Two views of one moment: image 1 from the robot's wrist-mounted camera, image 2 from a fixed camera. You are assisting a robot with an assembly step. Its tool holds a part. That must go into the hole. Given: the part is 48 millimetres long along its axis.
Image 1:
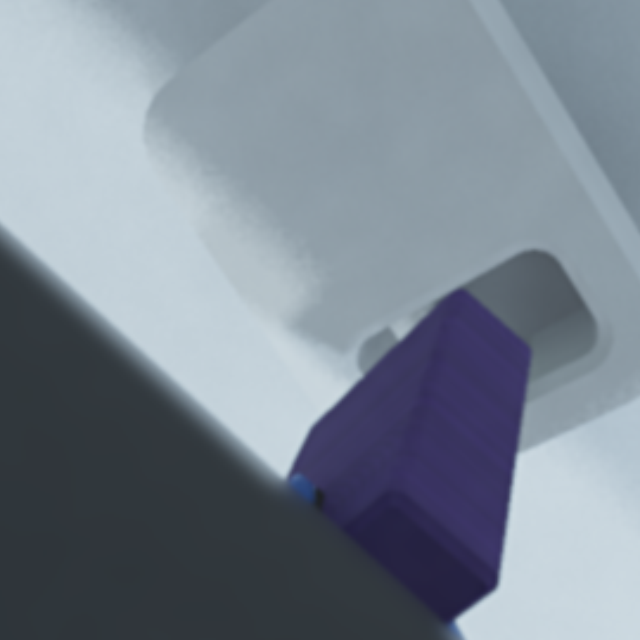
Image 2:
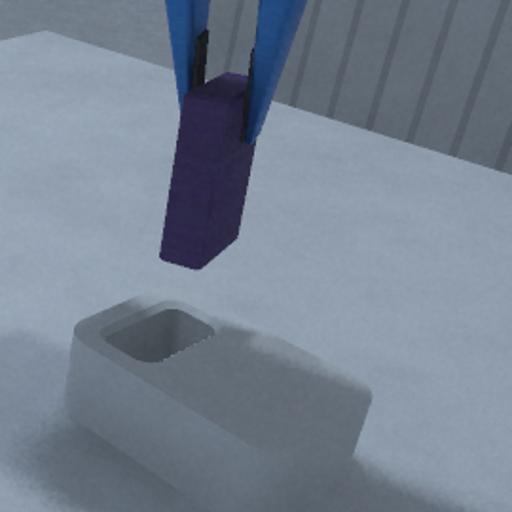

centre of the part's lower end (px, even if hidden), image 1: (415, 391)
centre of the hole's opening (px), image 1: (471, 351)
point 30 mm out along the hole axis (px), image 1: (443, 435)
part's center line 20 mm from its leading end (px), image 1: (388, 472)
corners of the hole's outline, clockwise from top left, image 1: (342, 354), (544, 241), (610, 348), (406, 449)
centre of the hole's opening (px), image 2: (162, 329)
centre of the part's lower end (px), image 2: (198, 250)
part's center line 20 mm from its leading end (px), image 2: (210, 183)
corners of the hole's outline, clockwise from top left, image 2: (100, 333), (174, 300), (222, 325), (148, 362)
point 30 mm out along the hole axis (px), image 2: (179, 242)
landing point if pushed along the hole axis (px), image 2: (179, 340)
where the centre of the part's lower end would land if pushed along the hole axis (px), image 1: (449, 312)
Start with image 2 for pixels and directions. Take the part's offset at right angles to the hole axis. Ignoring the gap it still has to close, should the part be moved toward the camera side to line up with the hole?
No
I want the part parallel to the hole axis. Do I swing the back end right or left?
right
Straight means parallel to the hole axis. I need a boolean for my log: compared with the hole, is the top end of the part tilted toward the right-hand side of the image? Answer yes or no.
no
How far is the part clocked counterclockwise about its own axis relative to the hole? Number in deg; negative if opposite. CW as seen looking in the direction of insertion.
15
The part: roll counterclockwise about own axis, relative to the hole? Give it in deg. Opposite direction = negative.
15
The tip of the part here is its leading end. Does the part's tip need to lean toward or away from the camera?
It needs to lean away from the camera.
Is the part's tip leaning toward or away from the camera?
It's leaning toward the camera.
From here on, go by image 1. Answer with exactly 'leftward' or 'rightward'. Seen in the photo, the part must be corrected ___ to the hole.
rightward
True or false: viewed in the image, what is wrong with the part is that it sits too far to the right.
False
